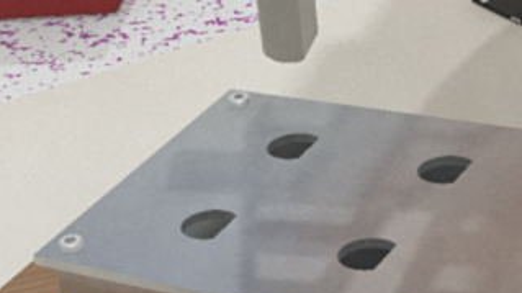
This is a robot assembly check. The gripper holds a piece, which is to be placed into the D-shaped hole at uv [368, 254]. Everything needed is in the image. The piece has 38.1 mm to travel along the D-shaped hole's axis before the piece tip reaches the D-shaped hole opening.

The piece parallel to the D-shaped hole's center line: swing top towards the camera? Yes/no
no

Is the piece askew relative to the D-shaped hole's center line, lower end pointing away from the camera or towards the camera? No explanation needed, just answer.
away

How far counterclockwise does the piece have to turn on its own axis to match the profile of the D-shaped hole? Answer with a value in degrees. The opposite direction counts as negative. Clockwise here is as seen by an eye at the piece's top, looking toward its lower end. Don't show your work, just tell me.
-12

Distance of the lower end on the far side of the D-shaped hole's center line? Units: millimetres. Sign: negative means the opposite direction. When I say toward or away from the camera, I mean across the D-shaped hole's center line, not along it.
7.4
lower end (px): (294, 49)
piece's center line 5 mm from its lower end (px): (291, 23)
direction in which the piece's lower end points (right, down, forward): [0.17, 0.73, 0.66]
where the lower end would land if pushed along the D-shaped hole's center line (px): (311, 239)
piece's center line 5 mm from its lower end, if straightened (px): (292, 21)
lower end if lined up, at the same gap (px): (355, 60)
